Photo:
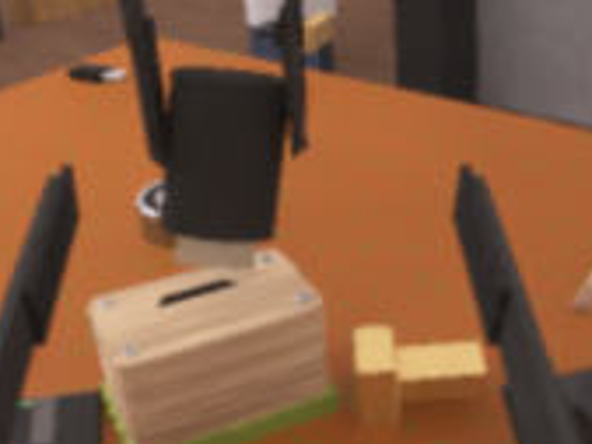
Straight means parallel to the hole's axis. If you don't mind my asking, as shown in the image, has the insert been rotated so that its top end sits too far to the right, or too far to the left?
Its top end sits 11° too far to the right.
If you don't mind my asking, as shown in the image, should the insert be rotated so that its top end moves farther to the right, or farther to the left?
Its top end should move 11° farther to the left.
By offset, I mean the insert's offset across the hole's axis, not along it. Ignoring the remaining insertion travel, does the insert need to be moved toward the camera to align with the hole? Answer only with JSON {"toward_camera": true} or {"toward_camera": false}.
{"toward_camera": true}
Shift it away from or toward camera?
Toward
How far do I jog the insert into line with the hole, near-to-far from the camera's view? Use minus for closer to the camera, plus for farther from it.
-6.7 mm
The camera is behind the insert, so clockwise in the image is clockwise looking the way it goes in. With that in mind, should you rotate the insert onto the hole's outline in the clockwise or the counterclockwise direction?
Rotate it in the counterclockwise direction.
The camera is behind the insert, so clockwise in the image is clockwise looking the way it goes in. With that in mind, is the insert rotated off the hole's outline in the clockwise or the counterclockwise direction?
It's rotated off in the clockwise direction.
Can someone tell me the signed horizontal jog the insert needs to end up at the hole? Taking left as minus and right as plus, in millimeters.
-6.5 mm
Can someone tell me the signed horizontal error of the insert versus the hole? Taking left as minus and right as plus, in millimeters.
+6.5 mm
